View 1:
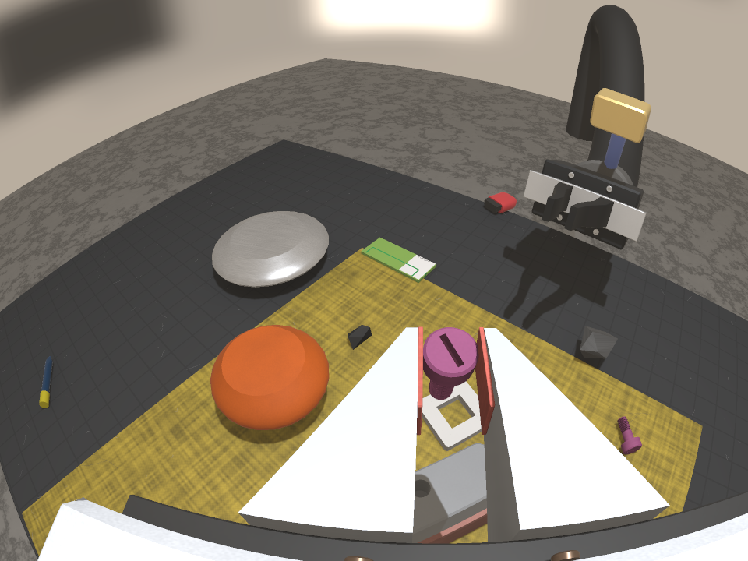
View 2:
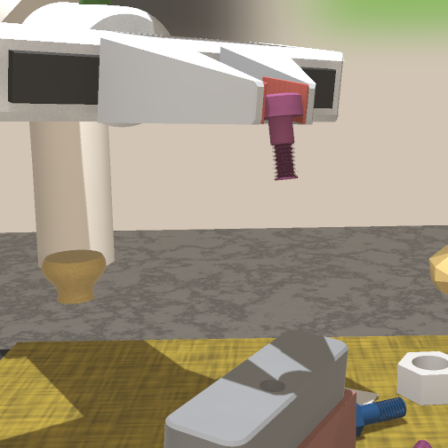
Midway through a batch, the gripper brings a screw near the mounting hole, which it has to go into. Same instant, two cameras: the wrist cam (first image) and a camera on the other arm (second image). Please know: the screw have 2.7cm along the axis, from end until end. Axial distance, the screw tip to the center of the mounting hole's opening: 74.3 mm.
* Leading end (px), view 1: (440, 389)
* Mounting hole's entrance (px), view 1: (420, 488)
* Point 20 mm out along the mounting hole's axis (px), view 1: (422, 471)
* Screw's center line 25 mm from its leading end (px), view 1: (450, 353)
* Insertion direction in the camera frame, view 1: [0.06, 0.79, 0.61]
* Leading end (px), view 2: (286, 179)
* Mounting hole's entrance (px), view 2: (272, 385)
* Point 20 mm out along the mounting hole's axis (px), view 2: (276, 331)
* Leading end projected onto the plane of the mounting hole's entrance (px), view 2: (269, 393)
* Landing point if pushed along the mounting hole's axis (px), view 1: (429, 480)

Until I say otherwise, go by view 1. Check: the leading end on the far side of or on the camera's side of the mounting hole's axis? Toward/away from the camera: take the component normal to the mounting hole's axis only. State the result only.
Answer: Far side

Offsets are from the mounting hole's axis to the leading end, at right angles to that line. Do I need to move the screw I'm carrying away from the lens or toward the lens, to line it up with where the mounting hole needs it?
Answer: I need to move it toward the lens.

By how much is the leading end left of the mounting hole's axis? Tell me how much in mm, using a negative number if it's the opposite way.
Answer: -3.7

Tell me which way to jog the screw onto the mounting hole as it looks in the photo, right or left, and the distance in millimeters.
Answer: Left, 3.7 millimeters

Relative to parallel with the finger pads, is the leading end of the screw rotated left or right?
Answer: Left

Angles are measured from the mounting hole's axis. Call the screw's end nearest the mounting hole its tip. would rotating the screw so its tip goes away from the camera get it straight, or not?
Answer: no

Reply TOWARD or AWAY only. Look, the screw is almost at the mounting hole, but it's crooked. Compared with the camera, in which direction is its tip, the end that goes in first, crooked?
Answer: AWAY

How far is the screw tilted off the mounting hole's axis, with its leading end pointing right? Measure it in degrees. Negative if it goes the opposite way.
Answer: -4

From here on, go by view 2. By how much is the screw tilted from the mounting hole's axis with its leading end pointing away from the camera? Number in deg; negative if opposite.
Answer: -10
